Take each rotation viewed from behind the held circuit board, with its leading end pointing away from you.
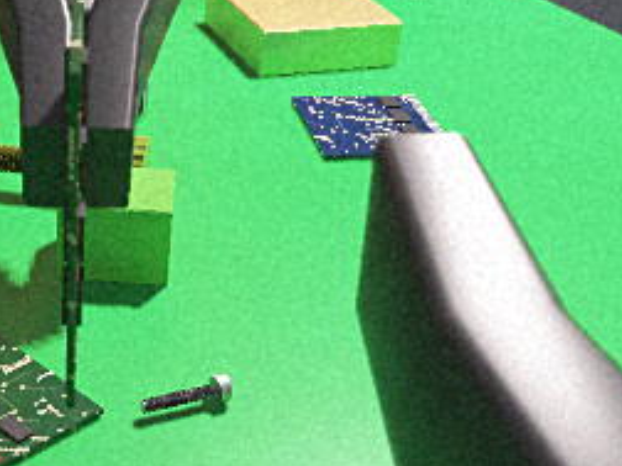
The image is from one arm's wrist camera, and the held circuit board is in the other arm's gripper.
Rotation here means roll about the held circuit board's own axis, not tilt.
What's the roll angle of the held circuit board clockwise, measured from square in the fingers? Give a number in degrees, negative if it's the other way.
0
